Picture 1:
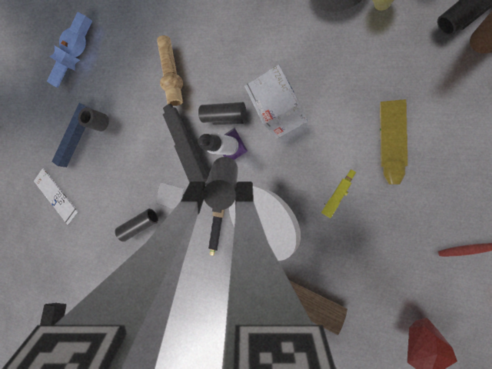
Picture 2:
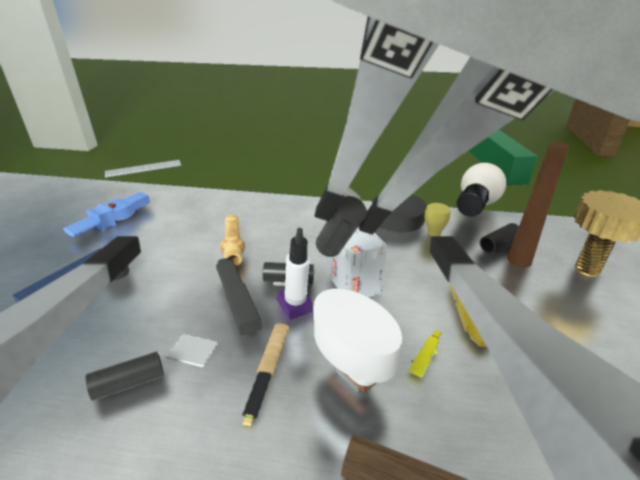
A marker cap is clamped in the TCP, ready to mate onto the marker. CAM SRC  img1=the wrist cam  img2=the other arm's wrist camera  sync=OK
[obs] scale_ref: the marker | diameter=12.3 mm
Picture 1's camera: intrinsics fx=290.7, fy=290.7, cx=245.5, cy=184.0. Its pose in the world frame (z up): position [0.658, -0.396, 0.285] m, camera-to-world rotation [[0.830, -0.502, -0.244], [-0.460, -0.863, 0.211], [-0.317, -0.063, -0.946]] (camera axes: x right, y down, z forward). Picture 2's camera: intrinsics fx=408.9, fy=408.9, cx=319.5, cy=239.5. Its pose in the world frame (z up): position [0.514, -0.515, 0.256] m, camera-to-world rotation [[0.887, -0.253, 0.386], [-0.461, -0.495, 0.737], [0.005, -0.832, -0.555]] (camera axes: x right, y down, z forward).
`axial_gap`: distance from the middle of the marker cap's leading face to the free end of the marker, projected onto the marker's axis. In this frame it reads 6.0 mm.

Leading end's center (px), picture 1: (224, 169)
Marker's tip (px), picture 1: (200, 140)
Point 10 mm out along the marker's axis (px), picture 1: (193, 139)
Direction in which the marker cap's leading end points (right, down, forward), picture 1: [0.00, -0.37, 0.93]
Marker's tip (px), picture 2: (299, 229)
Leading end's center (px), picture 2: (328, 244)
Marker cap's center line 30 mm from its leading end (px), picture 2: (345, 218)
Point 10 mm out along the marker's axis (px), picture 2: (300, 216)
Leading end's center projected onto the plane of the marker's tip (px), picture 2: (327, 252)
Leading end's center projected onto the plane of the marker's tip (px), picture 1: (227, 168)
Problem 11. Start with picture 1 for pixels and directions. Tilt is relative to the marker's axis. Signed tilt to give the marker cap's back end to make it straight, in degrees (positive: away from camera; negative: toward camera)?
+15°
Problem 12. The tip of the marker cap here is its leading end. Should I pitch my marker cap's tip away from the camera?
No.
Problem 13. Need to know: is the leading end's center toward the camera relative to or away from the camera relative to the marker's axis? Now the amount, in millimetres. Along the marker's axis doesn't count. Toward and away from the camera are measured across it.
Toward, 19.3 mm
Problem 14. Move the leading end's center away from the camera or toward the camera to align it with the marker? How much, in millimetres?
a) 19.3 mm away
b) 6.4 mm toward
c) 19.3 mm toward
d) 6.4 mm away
a
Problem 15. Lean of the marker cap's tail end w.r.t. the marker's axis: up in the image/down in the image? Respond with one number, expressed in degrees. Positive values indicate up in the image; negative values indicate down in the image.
-16
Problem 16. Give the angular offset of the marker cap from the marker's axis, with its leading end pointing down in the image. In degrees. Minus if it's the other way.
-16
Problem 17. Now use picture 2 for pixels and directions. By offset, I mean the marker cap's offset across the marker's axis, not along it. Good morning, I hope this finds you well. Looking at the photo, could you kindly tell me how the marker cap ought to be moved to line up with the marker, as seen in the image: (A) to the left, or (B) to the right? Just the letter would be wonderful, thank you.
A
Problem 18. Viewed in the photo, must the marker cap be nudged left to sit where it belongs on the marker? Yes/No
Yes
